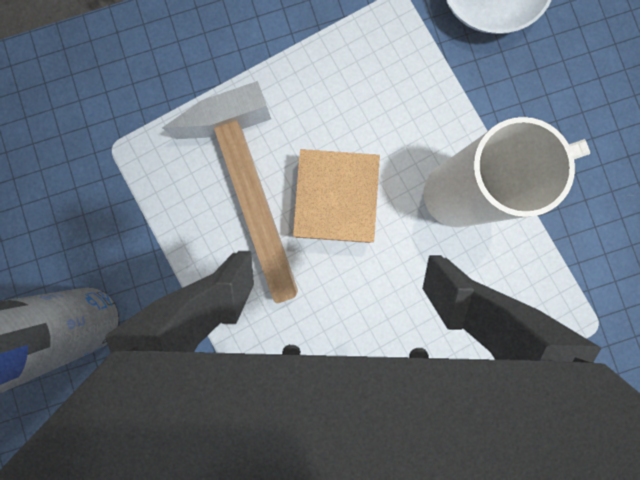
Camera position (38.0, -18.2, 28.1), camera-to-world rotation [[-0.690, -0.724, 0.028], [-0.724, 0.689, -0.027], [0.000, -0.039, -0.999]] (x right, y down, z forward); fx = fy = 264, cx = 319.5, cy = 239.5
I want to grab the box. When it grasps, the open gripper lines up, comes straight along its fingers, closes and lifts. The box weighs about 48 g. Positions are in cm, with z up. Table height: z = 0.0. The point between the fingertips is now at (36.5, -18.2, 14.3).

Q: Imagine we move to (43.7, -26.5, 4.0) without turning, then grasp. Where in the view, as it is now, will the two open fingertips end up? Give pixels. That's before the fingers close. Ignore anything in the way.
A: (293, 141) and (390, 144)

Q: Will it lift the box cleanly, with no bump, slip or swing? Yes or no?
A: No
